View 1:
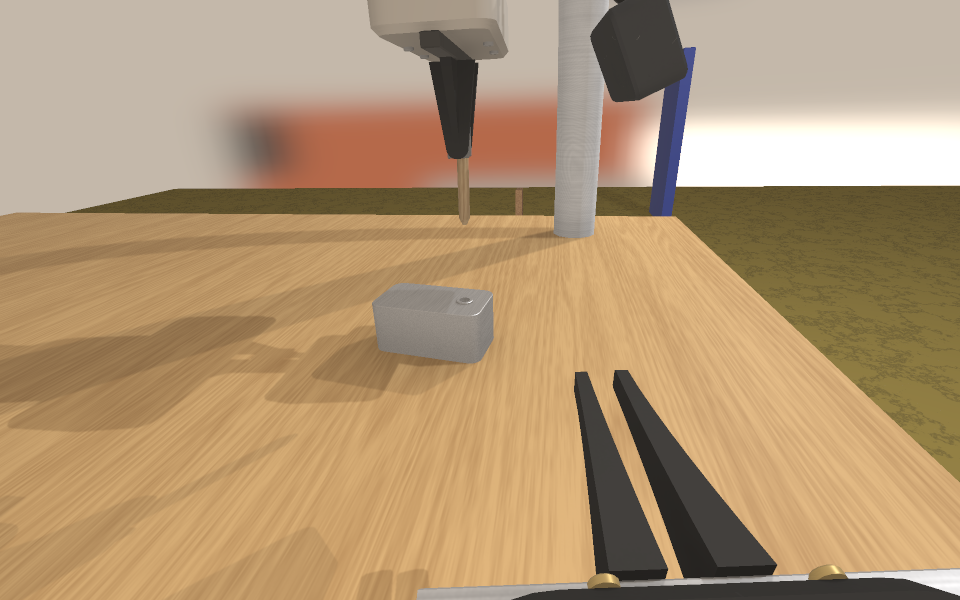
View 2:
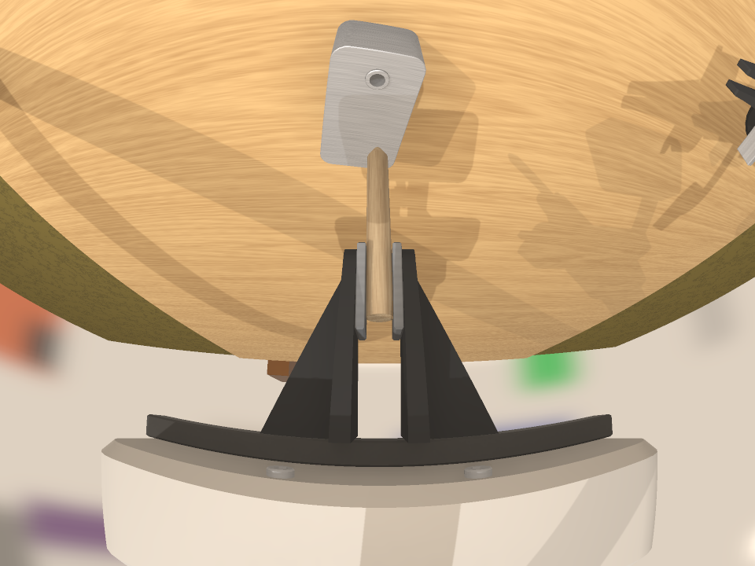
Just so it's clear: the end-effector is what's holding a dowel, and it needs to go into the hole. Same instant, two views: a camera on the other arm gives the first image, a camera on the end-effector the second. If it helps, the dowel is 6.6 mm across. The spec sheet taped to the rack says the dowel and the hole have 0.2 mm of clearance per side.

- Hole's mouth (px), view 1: (464, 299)
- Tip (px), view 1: (464, 224)
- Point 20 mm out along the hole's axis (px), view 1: (463, 270)
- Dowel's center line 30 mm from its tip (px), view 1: (463, 172)
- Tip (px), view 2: (377, 149)
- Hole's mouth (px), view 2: (377, 80)
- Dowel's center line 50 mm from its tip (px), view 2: (379, 291)
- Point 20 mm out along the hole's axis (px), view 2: (377, 105)
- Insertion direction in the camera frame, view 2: [-0.01, -0.91, 0.41]
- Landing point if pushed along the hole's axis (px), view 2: (377, 76)
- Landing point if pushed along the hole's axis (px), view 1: (468, 299)
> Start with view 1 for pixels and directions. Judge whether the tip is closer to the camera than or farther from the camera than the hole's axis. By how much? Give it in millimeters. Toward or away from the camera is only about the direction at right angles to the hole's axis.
Closer, 0.3 mm
